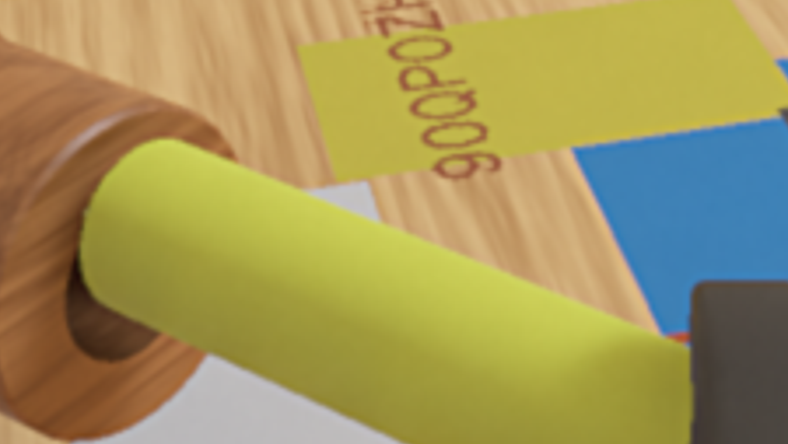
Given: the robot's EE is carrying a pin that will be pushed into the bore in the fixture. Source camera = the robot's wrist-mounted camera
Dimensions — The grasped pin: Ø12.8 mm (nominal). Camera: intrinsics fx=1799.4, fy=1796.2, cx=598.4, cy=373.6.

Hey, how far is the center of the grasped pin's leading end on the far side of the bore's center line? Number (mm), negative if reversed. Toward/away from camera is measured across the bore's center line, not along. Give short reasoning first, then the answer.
Tip at (133, 219), bore at (132, 278)
Gap along the axis ≈ 0.2 mm
Pushed straight in, it lands at (131, 218)
Its miss has a component of 25.1 px closer to the camera
Scale that way ≈ 9.15 px/mm
Offset = 25.1 / 9.15 = 2.7 mm
So: -2.7

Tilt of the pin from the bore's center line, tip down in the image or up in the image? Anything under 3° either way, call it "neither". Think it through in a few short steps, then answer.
Tip at (133, 219)
30 mm back along its center line: (473, 367)
If it were straight, that would be at (476, 363)
The difference has a component of 5.1 px down in the image
At about 15.56 px/mm, that's 5.1 / 15.56 = 0.3 mm
Its rear end leans asin(0.3 / 30) = 1° that way, so its tip points up in the image
So: neither
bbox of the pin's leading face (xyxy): [82, 154, 181, 283]
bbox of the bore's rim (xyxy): [64, 193, 194, 362]
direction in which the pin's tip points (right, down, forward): [-0.84, -0.35, 0.42]
